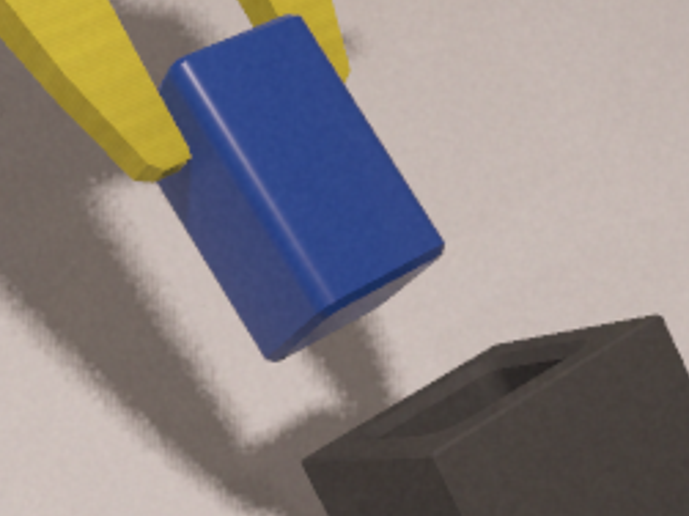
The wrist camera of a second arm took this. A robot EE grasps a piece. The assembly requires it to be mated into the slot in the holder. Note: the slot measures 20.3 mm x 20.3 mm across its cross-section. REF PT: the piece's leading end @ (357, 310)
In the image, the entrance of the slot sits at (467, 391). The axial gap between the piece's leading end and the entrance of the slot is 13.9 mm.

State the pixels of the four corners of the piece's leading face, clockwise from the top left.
(272, 365), (331, 314), (447, 251), (379, 307)
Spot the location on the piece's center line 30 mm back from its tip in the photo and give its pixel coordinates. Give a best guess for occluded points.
(226, 100)
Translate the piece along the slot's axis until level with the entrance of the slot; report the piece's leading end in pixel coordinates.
(408, 413)
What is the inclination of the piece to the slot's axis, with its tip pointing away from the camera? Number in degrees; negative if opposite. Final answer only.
-10.8
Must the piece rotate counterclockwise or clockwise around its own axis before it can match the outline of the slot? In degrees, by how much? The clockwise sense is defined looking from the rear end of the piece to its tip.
clockwise, 5.9 degrees
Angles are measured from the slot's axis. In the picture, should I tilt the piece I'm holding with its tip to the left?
Yes
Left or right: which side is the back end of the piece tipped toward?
Left
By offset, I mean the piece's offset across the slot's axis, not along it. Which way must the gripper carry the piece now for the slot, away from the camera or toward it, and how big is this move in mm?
Toward the camera, 3 mm.
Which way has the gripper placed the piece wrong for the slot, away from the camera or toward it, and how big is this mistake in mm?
Away from the camera, 3 mm.
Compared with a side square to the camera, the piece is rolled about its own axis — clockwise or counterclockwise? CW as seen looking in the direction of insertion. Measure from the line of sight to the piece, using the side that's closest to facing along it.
counterclockwise
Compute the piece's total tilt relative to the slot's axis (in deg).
12.2 degrees
